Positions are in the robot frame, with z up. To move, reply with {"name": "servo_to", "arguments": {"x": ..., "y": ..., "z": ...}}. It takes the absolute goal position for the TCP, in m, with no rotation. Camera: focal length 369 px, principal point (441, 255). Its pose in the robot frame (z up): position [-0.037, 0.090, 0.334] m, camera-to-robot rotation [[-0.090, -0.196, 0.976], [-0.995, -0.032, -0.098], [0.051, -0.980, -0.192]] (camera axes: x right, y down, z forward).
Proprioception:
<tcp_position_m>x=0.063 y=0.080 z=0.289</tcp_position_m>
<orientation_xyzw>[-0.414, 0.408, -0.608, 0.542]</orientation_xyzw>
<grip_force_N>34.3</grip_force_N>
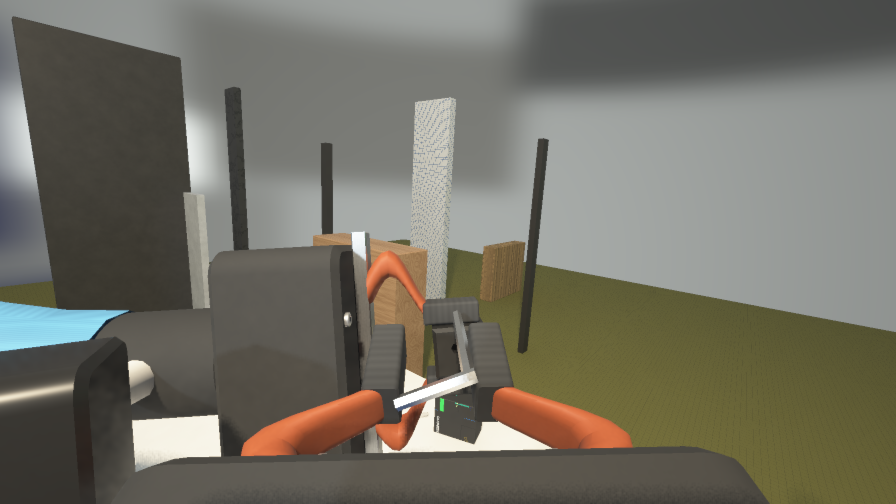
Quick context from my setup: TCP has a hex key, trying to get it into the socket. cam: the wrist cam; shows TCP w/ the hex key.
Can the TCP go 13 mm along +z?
{"name": "servo_to", "arguments": {"x": 0.063, "y": 0.080, "z": 0.302}}
